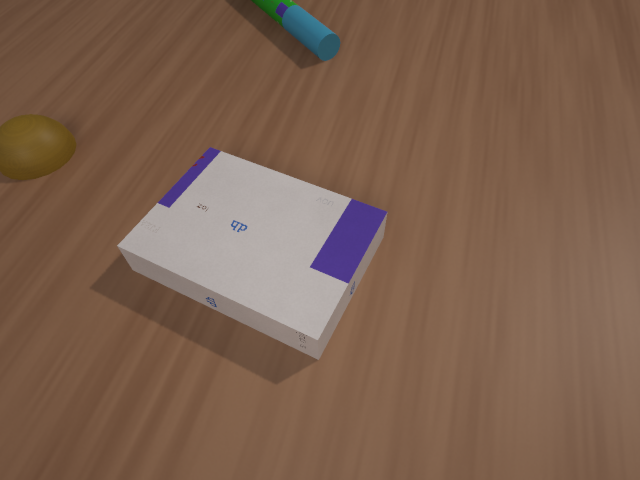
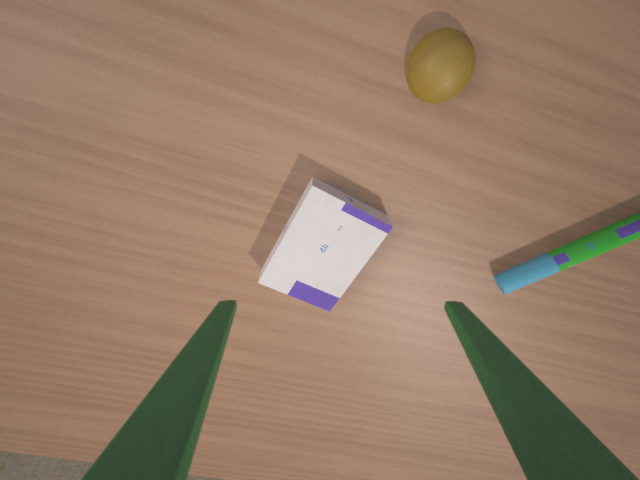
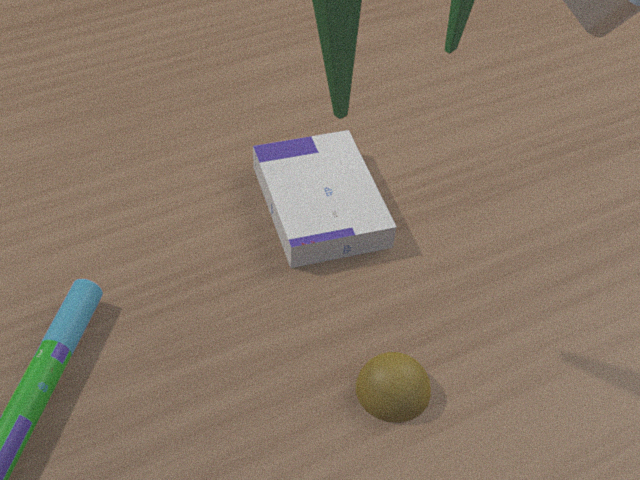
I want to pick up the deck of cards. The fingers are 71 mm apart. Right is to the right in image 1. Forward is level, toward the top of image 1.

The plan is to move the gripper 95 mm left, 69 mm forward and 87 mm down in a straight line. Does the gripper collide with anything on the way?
No
